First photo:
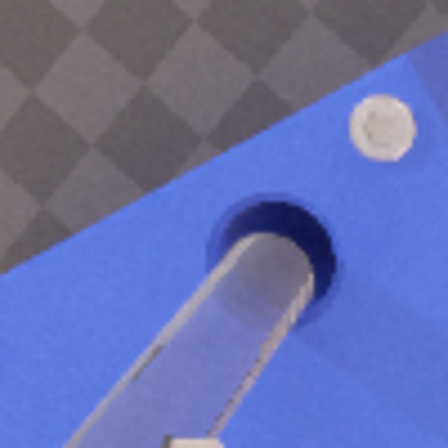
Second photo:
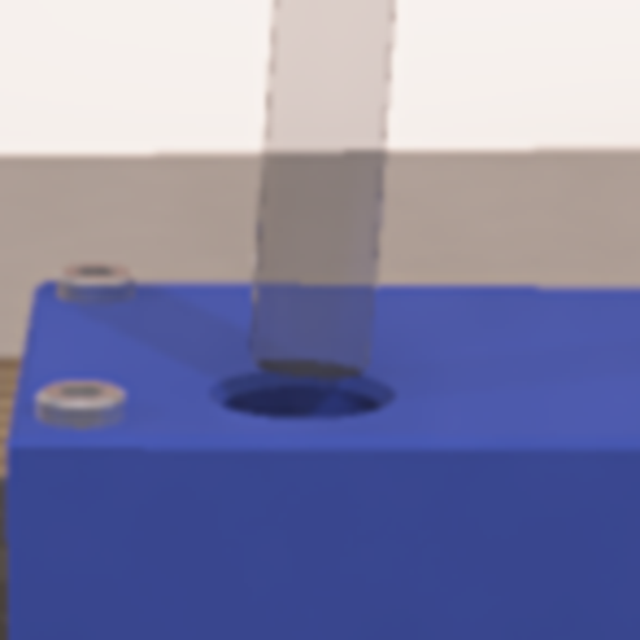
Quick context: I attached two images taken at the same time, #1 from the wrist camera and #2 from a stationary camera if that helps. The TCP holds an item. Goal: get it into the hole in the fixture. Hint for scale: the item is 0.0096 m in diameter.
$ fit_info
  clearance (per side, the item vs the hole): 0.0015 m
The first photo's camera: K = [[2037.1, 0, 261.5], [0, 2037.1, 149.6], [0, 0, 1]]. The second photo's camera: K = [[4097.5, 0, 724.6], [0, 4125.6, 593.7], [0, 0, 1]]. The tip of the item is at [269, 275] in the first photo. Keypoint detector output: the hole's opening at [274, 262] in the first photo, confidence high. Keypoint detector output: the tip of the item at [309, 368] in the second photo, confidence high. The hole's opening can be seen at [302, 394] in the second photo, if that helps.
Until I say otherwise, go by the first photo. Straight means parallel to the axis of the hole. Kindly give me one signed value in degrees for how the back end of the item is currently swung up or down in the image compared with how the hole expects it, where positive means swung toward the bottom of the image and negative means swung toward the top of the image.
+7°
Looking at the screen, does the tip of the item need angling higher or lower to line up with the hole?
Lower
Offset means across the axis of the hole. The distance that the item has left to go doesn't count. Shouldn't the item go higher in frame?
Yes
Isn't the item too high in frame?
No
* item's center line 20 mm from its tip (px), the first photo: [222, 338]
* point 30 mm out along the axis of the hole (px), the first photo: [201, 321]
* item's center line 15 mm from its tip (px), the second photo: [322, 179]
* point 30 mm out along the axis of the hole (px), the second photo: [304, 15]
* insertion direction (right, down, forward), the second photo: [-0.04, 0.95, 0.31]
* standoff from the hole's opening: 1.8 mm
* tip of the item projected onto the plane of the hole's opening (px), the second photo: [308, 391]
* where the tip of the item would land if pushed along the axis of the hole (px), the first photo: [273, 272]
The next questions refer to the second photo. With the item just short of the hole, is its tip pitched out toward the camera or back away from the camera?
Out toward the camera
